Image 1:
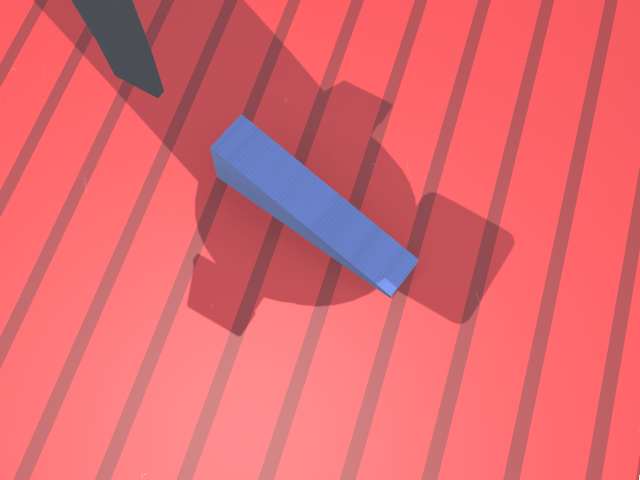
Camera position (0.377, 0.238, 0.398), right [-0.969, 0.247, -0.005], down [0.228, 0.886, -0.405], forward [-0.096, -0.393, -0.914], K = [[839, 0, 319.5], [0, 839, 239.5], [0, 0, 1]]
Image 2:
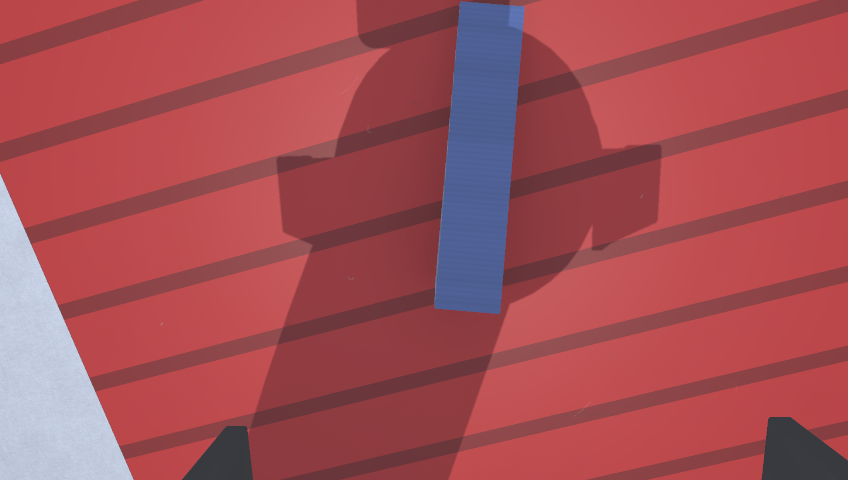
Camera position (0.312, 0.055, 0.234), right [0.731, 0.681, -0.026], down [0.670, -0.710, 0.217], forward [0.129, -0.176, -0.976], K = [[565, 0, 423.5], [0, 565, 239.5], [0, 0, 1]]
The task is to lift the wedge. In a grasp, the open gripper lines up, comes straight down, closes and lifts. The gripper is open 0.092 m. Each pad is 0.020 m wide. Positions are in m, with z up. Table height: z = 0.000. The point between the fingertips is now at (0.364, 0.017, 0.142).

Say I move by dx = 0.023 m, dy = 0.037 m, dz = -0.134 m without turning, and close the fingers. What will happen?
A finger hits the wedge on the way in.

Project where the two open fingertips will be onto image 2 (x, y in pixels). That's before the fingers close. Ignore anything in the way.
(457, 247) and (685, 241)

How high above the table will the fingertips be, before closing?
0.008 m

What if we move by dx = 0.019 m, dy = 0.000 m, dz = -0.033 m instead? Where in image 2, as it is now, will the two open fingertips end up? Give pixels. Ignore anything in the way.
(357, 438) and (738, 432)

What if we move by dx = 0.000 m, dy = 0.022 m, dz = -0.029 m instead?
(354, 332) and (767, 323)

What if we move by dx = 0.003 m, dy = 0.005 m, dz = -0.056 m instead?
(335, 345) and (669, 337)

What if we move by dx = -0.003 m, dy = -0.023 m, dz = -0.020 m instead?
(207, 474) and (619, 468)

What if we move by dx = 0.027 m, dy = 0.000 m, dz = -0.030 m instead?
(377, 465) and (766, 459)
